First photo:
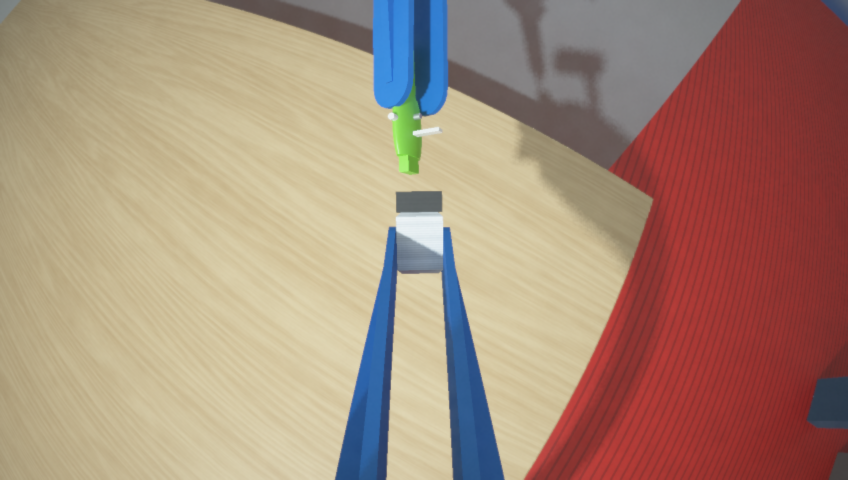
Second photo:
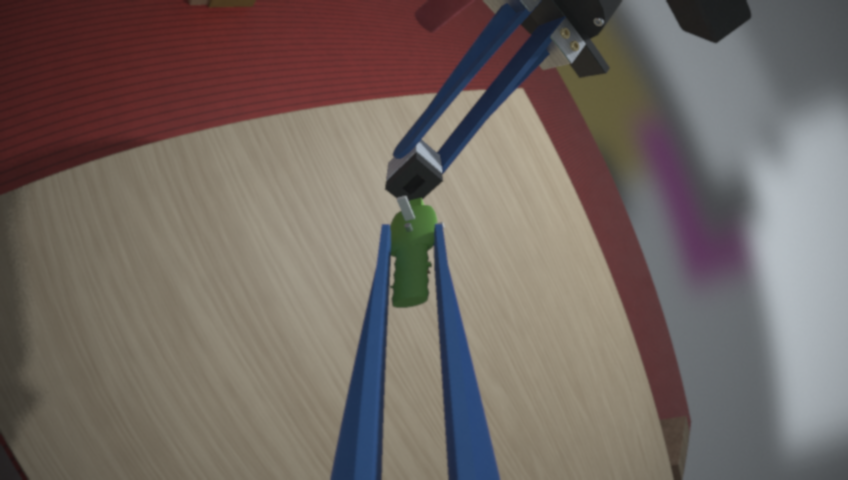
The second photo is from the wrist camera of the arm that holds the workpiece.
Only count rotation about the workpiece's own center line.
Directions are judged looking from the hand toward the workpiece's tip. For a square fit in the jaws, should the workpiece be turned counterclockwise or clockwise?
clockwise
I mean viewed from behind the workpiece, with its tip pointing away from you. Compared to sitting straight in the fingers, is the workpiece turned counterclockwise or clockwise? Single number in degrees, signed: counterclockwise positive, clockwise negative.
+18
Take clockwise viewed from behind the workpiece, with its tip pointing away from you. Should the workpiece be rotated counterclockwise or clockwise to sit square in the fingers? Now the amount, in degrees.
clockwise, 18°
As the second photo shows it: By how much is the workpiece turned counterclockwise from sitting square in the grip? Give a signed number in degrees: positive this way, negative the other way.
+18
